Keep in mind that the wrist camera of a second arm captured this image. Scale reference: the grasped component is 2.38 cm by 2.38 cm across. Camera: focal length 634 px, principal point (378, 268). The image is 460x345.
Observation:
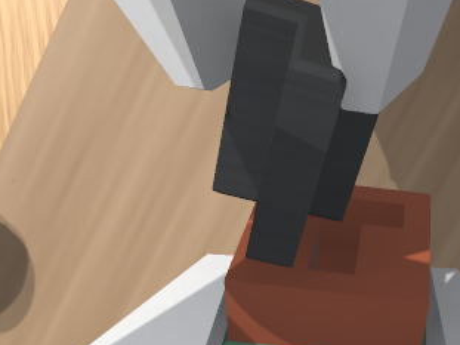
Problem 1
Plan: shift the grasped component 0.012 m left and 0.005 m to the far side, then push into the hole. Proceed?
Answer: Not yet. That move goes the wrong way. Tilt the grasped component's tail end 12° left and 3° to the far side, pivoting on its leading end. Turn it 5° clockwise, as seen from its tail end. Move the grasped component 0.012 m right and 0.005 m to the far side. Then push it straight in.
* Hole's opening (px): (338, 231)
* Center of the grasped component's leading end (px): (275, 223)
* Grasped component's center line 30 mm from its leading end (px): (315, 66)
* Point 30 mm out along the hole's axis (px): (348, 79)
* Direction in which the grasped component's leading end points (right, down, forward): [-0.30, 0.73, 0.62]
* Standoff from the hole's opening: 0.005 m
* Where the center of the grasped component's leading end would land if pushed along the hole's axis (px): (275, 245)
